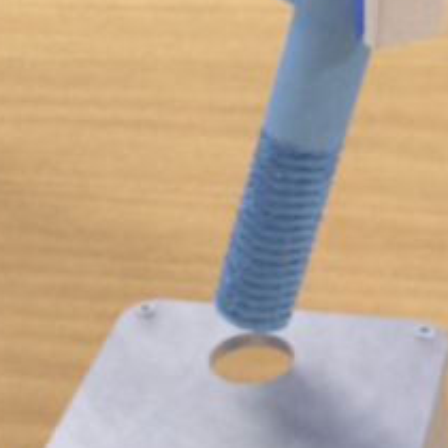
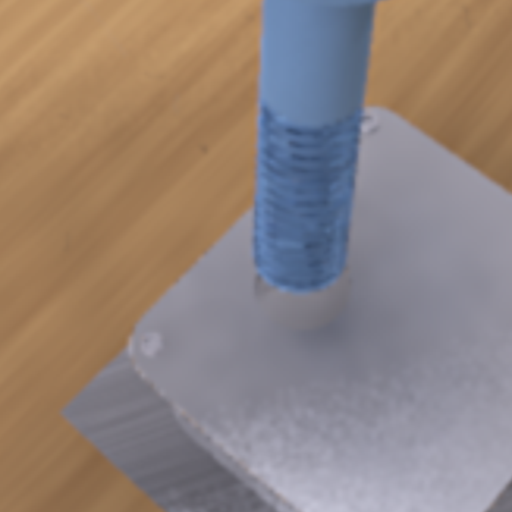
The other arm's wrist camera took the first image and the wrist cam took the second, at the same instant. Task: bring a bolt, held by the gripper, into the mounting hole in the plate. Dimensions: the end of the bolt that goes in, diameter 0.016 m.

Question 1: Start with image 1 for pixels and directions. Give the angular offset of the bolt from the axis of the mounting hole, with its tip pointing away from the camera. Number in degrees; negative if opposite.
-1
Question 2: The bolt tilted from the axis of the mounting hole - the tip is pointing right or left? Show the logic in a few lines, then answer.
Tip at (251, 311)
50 mm back along its center line: (316, 84)
If it were straight, that would be at (226, 83)
The difference has a component of 90.1 px right
At about 5.51 px/mm, that's 90.1 / 5.51 = 16.4 mm
Its back end leans asin(16.4 / 50) = 19° that way, so its tip points left
Answer: Left
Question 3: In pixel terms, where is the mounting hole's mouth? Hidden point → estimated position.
(251, 357)
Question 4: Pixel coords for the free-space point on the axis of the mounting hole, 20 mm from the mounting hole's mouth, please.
(241, 273)
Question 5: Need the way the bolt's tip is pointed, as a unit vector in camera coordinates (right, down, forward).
[-0.22, 0.87, 0.44]
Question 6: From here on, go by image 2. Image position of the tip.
(298, 259)
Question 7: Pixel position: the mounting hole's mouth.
(303, 285)
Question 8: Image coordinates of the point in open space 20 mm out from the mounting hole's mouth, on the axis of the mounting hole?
(295, 245)
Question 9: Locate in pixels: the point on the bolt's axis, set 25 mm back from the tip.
(306, 160)
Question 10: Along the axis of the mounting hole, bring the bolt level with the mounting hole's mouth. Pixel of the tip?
(302, 279)
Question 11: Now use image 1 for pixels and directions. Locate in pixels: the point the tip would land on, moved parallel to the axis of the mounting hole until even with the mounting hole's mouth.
(256, 355)
